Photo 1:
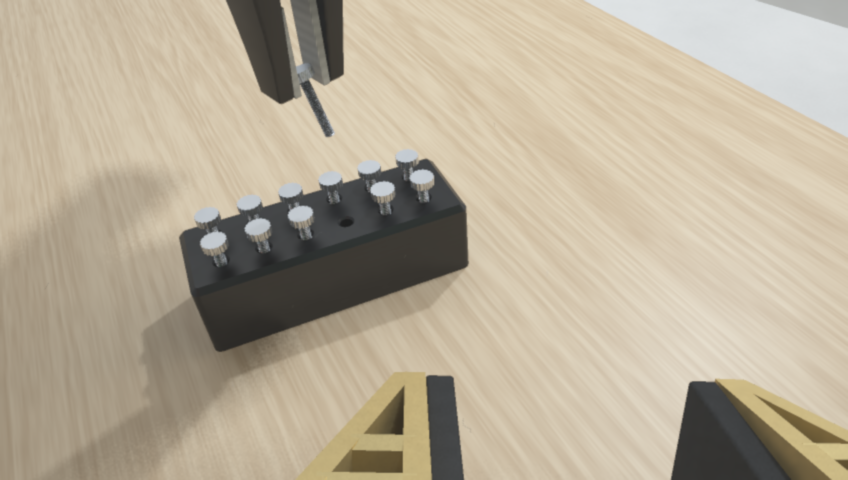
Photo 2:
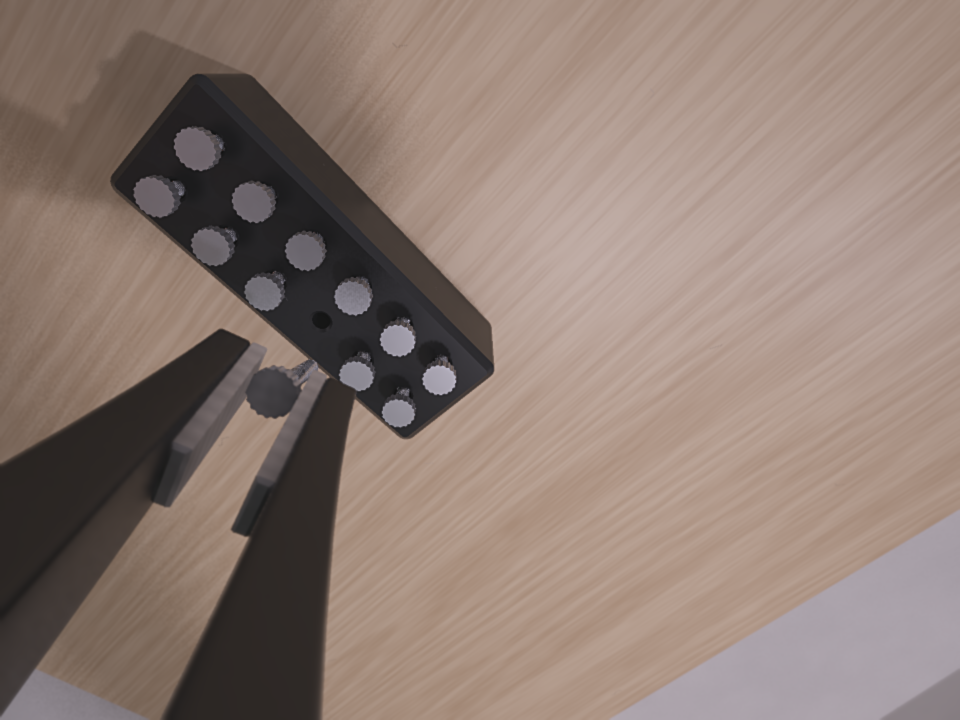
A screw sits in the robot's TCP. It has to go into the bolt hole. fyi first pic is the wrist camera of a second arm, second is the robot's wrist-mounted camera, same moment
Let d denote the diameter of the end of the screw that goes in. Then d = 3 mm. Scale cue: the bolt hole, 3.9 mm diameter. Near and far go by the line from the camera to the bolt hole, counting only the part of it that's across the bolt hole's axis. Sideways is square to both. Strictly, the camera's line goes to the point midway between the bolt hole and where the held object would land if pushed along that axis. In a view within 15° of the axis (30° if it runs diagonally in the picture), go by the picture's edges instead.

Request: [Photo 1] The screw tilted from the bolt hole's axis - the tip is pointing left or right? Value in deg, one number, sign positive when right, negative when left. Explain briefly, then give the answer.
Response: Tip at (330, 135)
10 mm back along its center line: (314, 103)
If it were straight, that would be at (324, 103)
The difference has a component of 9.1 px left
At about 3.76 px/mm, that's 9.1 / 3.76 = 2.4 mm
Its back end leans asin(2.4 / 10) = 14° that way, so its tip points right
So: 14
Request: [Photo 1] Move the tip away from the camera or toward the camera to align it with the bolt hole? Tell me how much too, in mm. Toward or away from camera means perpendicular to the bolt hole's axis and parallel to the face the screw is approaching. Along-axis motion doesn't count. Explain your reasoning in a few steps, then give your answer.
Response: Photo 1: tip at (330, 135), bolt hole at (346, 221)
Photo 2: tip at (310, 367), bolt hole at (320, 321)
Let g be the gap along the axis, d the offset away from photo 1's camera, and s the offset to the right in photo 1
s ≈ 0.3 mm
In photo 1 it looks 24.3 mm out along the axis: 0.78 g + 0.63 d = 24.3
In photo 2 it looks 7.7 mm out along the axis: 0.46 g - 0.81 d + 0.36 s = 7.7
Solving: g = 26.5 mm, d = 5.7 mm
So: 5.7 mm toward
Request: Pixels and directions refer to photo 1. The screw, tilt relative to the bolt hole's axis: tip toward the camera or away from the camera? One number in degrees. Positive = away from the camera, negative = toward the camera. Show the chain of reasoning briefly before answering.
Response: Tip at (330, 135)
10 mm back along its center line: (314, 103)
If it were straight, that would be at (324, 103)
The difference has a component of 3.2 px away from the camera
At about 1.87 px/mm, that's 3.2 / 1.87 = 1.7 mm
Its back end leans asin(1.7 / 10) = 10° that way, so its tip points toward the camera
So: -10
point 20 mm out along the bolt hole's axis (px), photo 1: (335, 166)
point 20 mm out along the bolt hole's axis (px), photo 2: (294, 363)
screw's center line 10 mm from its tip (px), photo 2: (292, 379)
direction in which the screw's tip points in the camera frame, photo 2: [-0.03, -0.17, 0.99]
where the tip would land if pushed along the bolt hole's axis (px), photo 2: (342, 310)
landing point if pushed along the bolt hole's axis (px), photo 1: (344, 209)
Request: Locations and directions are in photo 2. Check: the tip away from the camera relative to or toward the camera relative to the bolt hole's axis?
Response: toward
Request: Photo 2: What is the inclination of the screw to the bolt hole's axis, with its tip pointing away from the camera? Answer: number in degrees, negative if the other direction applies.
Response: 15
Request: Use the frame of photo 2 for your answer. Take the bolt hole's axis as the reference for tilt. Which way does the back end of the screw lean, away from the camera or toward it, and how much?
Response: Toward the camera, 15 degrees.
